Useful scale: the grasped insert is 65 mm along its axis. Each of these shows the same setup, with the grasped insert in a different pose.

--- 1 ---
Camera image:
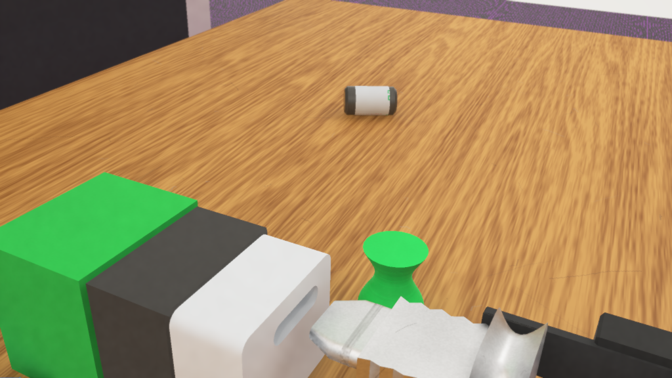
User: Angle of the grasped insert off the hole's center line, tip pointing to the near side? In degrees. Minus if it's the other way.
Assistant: 0
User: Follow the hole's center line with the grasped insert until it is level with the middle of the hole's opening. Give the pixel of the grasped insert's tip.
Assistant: (301, 311)
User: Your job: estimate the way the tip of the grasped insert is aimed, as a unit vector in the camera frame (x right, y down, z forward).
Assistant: [-0.89, -0.23, 0.39]
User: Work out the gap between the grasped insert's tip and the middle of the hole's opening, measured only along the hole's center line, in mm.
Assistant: 7.8 mm

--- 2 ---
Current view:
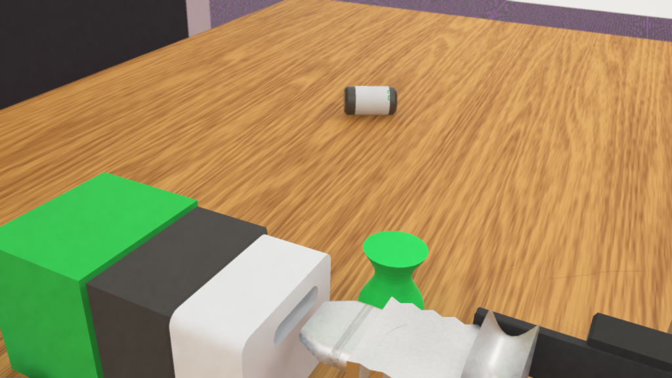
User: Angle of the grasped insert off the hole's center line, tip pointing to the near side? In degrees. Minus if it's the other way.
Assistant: 0
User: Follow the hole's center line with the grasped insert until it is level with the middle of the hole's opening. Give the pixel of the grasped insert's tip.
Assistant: (297, 314)
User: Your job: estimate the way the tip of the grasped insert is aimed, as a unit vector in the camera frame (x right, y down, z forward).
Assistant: [-0.89, -0.24, 0.39]
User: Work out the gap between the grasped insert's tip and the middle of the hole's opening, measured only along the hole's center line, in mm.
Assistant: 5.9 mm

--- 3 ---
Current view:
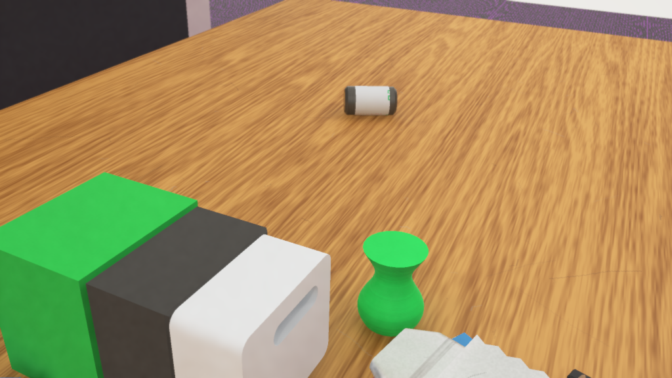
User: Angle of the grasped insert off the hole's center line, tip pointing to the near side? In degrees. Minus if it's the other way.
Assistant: -11
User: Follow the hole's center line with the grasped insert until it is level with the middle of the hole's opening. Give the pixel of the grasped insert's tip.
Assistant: (296, 315)
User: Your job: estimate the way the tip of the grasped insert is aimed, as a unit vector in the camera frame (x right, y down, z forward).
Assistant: [-0.73, -0.34, 0.58]
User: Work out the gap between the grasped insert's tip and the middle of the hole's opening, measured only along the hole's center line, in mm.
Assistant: 31.9 mm

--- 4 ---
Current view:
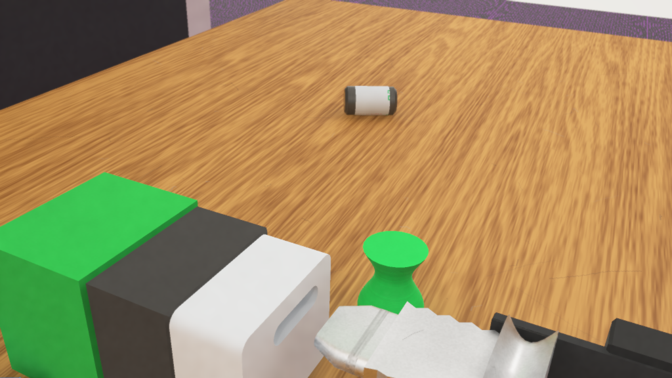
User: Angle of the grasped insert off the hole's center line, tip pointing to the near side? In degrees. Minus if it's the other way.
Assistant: 0
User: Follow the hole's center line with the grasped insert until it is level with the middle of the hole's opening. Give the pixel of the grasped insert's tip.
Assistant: (297, 314)
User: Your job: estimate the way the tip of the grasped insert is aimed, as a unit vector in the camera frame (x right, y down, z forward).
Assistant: [-0.89, -0.24, 0.38]
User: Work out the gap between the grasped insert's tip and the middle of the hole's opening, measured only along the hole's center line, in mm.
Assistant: 11.2 mm

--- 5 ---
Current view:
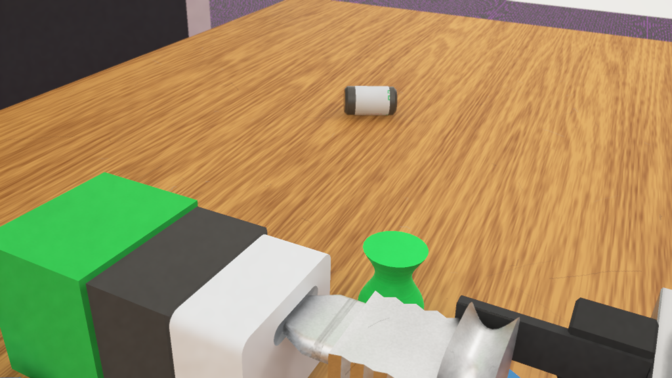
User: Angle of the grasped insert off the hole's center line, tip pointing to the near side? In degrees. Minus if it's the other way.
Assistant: 0
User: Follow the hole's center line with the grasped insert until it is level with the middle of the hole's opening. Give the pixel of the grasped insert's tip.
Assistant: (297, 314)
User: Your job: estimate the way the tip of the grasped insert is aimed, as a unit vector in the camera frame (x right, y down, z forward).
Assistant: [-0.89, -0.24, 0.39]
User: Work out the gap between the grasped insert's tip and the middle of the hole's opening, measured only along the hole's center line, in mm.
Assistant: 0.2 mm

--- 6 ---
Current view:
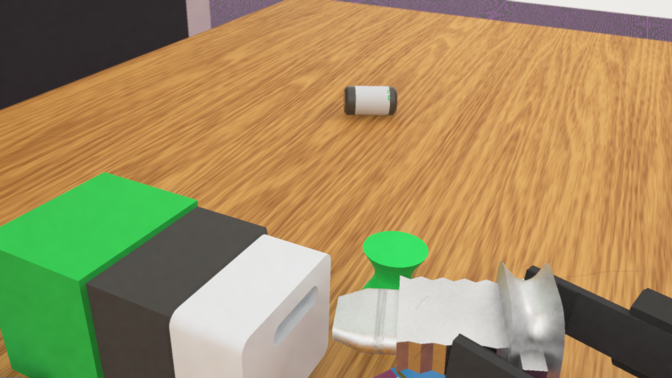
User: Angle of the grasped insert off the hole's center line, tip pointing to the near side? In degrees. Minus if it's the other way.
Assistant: 13
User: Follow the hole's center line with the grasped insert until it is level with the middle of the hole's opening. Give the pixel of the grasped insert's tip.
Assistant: (302, 305)
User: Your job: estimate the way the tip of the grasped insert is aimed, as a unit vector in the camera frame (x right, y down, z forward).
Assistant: [-0.99, -0.03, 0.12]
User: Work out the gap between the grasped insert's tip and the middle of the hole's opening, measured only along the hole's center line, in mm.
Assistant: 12.0 mm

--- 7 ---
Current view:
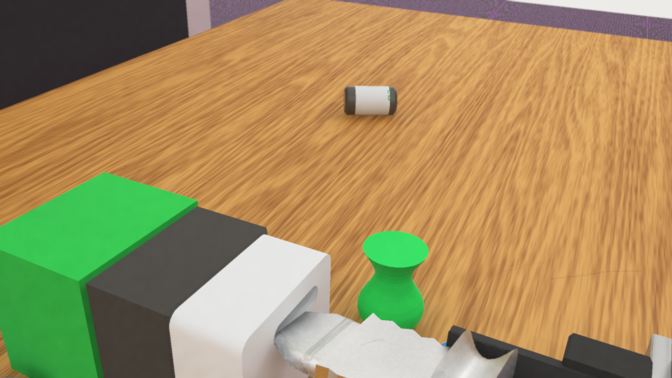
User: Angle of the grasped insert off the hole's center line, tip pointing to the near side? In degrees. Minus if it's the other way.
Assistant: -4
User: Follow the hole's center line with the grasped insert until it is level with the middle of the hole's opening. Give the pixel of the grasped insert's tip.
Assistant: (288, 326)
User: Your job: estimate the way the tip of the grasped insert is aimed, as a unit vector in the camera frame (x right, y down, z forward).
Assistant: [-0.85, -0.28, 0.46]
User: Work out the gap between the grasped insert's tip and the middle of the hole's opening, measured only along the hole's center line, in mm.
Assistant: 1.0 mm
